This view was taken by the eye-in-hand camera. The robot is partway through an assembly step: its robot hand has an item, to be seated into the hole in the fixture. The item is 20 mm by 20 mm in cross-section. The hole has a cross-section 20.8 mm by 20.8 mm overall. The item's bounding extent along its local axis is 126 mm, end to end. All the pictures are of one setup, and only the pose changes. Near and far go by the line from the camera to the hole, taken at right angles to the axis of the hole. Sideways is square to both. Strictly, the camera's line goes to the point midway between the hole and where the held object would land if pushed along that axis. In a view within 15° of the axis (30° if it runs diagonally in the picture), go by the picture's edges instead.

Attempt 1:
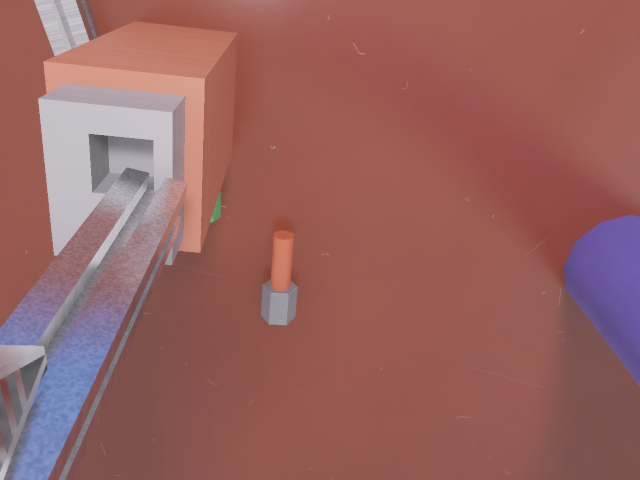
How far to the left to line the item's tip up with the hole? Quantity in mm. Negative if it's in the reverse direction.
9.8
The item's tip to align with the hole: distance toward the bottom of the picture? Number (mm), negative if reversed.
-10.8
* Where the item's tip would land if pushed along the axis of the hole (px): (155, 196)

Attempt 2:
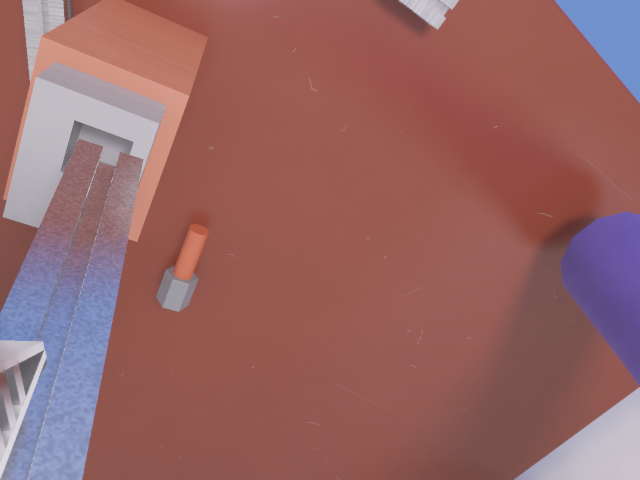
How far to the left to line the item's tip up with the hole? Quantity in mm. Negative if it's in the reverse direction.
5.0
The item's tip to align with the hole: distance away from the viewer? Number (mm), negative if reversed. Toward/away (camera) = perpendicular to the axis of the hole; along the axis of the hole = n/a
6.2
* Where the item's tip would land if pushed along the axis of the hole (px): (117, 150)

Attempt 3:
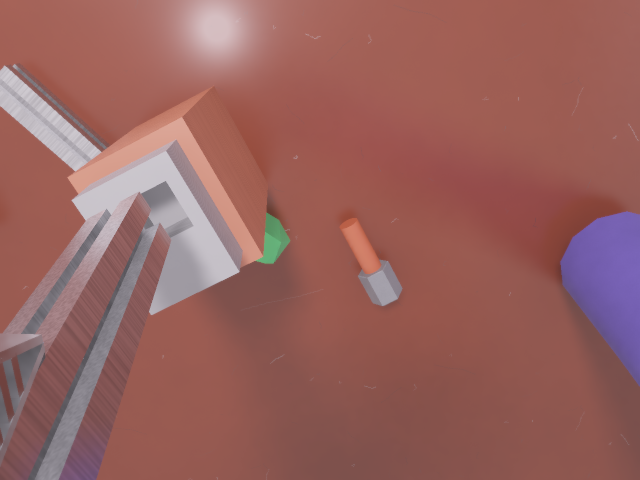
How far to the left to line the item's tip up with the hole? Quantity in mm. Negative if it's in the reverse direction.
-2.9
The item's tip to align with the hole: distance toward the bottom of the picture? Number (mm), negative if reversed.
4.6
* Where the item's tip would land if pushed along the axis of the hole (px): (148, 204)

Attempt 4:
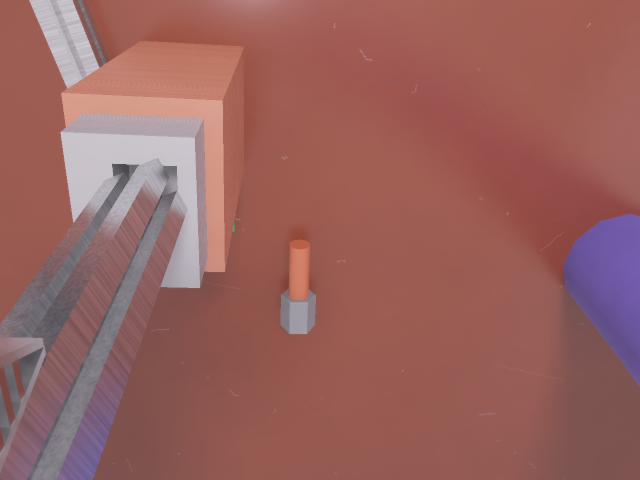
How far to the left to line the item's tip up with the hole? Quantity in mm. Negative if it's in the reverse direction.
0.1
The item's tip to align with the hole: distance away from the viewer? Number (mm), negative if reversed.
0.1
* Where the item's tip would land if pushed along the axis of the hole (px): (147, 194)

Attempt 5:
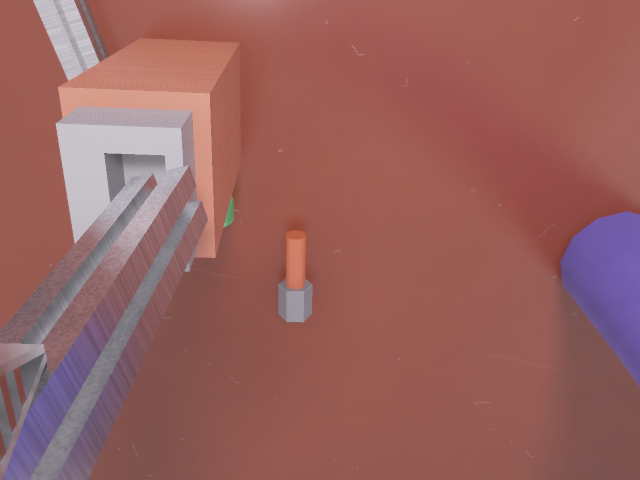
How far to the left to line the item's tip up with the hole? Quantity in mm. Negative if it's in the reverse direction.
12.4
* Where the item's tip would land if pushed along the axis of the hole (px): (178, 183)

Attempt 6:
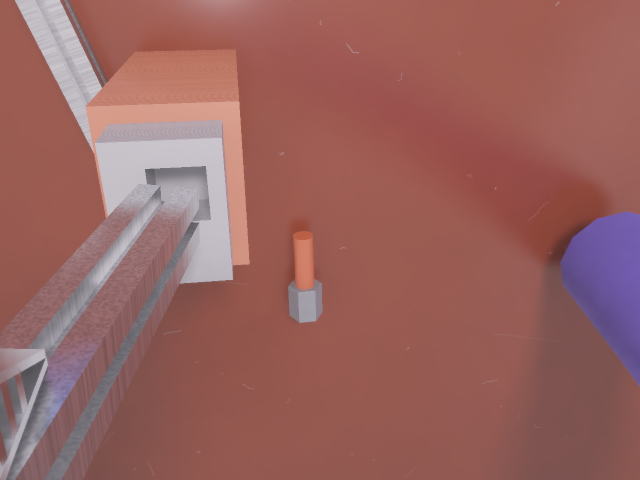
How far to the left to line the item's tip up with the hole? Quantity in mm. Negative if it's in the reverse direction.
-1.7
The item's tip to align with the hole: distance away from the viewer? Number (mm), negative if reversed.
-2.8
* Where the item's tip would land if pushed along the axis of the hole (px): (172, 201)

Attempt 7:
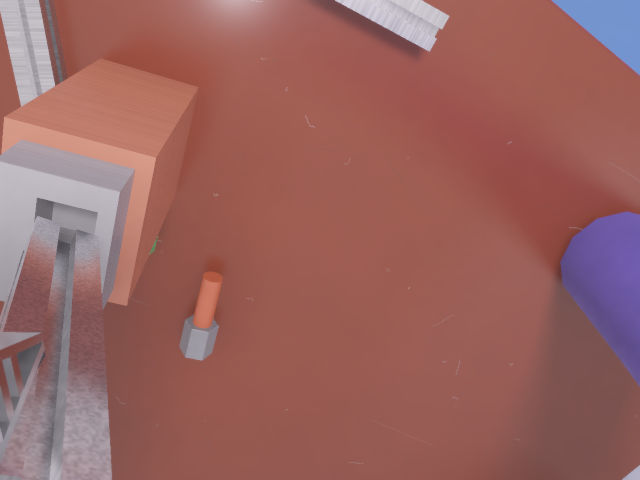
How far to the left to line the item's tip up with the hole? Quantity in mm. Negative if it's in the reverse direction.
2.7
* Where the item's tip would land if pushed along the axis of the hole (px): (72, 233)
